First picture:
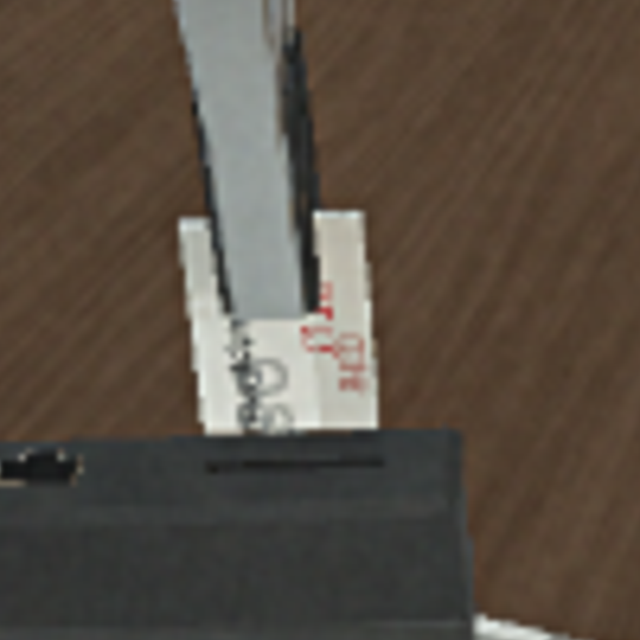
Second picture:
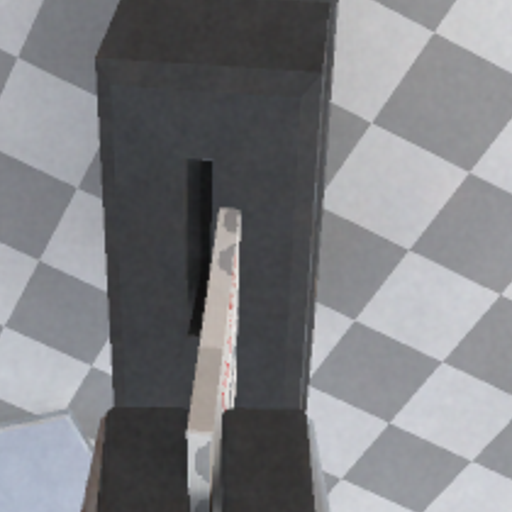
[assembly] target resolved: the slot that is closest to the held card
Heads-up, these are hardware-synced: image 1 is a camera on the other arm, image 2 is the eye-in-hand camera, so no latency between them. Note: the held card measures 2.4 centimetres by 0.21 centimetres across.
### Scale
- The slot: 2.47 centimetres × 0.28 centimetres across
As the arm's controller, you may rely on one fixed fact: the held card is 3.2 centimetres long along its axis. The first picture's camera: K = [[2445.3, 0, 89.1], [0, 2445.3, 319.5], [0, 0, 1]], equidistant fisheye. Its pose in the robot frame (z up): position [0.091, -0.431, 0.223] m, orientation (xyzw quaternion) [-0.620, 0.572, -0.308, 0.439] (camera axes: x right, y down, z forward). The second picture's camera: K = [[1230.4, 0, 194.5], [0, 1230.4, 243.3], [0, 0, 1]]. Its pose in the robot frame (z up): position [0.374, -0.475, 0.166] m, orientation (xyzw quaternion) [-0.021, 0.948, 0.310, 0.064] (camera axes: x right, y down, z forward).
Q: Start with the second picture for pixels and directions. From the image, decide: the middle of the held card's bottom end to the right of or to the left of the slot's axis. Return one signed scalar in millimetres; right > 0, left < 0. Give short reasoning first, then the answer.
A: Leading end at (228, 300), slot at (198, 254)
Gap along the axis ≈ 8.1 mm
Pushed straight in, it lands at (236, 255)
Its miss has a component of 37.2 px right
Scale that way ≈ 8.91 px/mm
Offset = 37.2 / 8.91 = 4.2 mm
So: 4.2
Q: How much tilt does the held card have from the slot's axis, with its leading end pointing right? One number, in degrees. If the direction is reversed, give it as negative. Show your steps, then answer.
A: Leading end at (228, 300)
20 mm back along its center line: (211, 433)
If it were straight, that would be at (204, 432)
The difference has a component of 7.7 px right
At about 10.68 px/mm, that's 7.7 / 10.68 = 0.7 mm
Its back end leans asin(0.7 / 20) = 2° that way, so its leading end points left
So: -2
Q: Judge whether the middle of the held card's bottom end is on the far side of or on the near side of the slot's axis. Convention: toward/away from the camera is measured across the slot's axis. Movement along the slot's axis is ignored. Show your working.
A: The second picture: leading end at (228, 300), slot at (198, 254)
The first picture: leading end at (291, 427), slot at (297, 463)
Let g be the gap along the axis, d the offset away from the second picture's camera, and s the offset to the right in the second picture
s ≈ 4.2 mm
In the second picture it looks 4.1 mm out along the axis: 0.61 g + 0.79 d - 0.02 s = 4.1
In the first picture it looks 5.0 mm out along the axis: 0.87 g + 0.13 d - 0.47 s = 5.0
Solving: g = 8.2 mm, d = -1.0 mm
So: Near side
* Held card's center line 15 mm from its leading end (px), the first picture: (282, 331)
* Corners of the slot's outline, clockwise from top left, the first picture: (211, 461), (385, 455), (384, 465), (209, 471)
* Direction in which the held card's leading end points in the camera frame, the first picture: [0.13, 0.88, 0.46]
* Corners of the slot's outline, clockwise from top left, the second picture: (186, 160), (211, 162), (210, 338), (187, 336)
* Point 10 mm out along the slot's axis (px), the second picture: (186, 310)
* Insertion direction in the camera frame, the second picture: [0.14, -0.59, 0.80]
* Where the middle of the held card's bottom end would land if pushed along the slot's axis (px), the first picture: (296, 478)
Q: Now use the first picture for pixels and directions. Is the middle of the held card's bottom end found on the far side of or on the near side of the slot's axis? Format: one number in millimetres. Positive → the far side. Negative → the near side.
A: -4.3
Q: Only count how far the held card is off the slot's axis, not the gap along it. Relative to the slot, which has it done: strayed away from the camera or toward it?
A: toward
